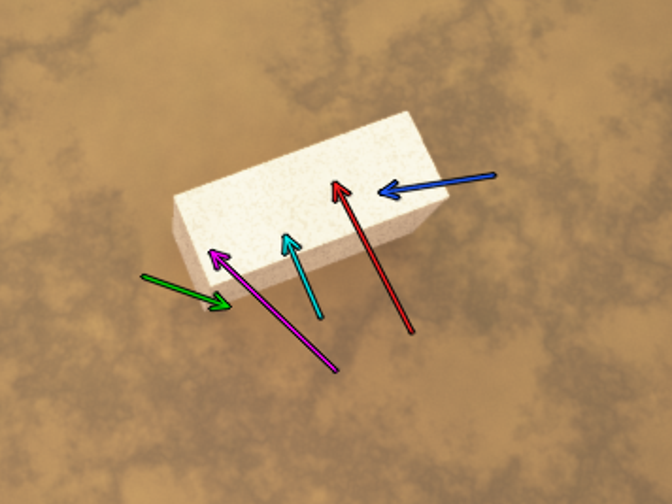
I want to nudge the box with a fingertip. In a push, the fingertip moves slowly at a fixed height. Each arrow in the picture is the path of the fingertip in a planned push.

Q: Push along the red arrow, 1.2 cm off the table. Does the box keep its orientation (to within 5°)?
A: No.

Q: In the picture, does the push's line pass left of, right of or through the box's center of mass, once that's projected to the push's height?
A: Right of it

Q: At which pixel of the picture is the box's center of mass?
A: (301, 215)

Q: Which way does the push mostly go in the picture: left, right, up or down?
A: up

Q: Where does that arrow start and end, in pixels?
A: From (411, 332) to (335, 183)
